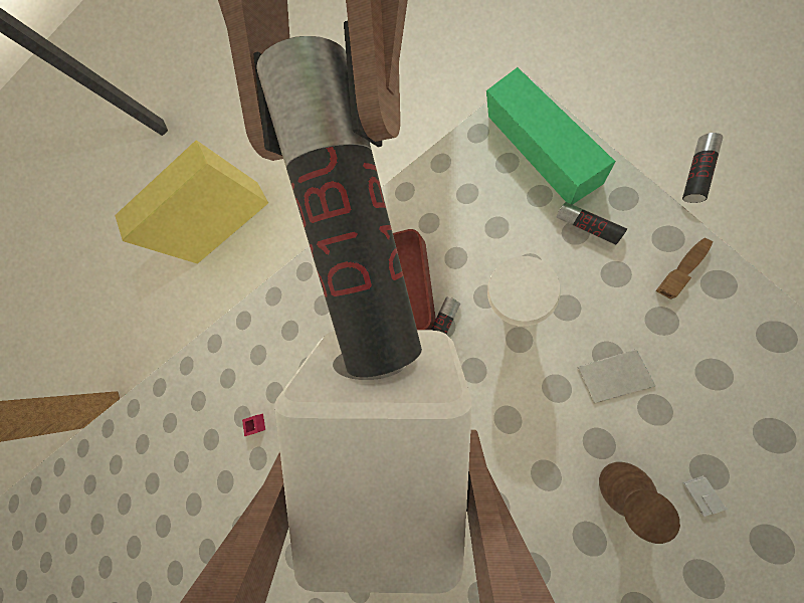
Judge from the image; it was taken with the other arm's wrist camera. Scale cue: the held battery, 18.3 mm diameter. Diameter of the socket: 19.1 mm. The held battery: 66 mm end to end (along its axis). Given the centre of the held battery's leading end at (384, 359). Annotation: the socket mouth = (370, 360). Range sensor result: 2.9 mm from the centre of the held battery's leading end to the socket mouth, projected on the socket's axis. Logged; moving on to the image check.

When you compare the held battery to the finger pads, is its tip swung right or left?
right

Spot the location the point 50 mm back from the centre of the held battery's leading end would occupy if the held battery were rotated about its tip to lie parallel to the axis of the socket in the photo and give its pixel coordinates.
(380, 128)

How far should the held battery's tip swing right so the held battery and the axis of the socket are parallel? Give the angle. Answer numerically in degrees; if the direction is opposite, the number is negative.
-13

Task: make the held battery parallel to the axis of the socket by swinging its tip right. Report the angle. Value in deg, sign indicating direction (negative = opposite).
-13

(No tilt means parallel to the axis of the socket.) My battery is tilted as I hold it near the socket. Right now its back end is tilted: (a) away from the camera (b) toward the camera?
a

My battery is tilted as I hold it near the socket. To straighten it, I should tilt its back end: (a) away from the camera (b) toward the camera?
b

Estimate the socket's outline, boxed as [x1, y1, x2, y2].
[333, 345, 407, 379]

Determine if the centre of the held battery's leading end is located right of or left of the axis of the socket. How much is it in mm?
right, 3.4 mm

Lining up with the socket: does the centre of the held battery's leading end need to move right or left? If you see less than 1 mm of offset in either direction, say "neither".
left

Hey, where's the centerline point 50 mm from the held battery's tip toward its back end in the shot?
(324, 141)

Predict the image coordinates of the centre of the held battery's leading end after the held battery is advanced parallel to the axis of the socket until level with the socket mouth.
(385, 370)

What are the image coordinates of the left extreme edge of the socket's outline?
(333, 362)

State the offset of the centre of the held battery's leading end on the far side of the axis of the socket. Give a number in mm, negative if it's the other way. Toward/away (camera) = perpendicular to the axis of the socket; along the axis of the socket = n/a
-5.6

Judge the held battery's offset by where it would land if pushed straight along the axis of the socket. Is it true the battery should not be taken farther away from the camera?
No
